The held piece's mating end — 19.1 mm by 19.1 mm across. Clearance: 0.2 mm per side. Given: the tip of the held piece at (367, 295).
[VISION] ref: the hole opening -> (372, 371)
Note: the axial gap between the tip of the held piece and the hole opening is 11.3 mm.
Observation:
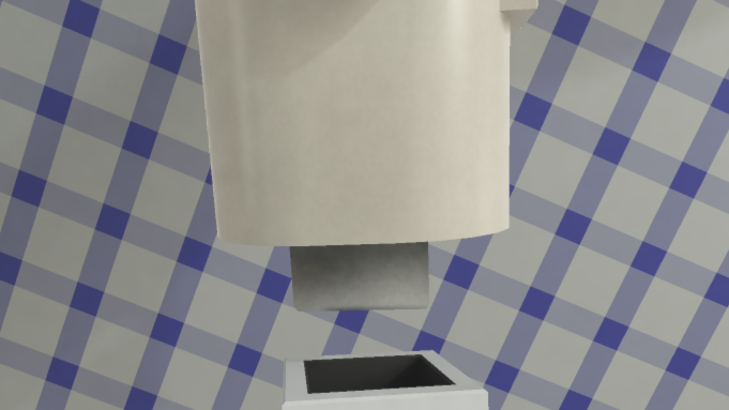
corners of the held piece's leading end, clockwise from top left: (320, 283), (424, 281), (426, 308), (298, 311)
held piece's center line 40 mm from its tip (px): (354, 24)
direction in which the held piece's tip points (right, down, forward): [0.04, 0.98, 0.19]
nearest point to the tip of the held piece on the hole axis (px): (371, 297)

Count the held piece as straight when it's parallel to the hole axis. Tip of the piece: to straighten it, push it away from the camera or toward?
Toward

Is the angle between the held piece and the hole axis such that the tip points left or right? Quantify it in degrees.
right, 2°

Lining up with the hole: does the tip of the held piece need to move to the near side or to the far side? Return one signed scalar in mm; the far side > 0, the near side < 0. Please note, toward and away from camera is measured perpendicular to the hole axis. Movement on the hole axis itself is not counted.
-3.4

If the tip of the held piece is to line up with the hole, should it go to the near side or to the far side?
near side

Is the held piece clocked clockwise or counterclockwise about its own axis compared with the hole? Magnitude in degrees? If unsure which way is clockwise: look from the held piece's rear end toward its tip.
clockwise, 13°
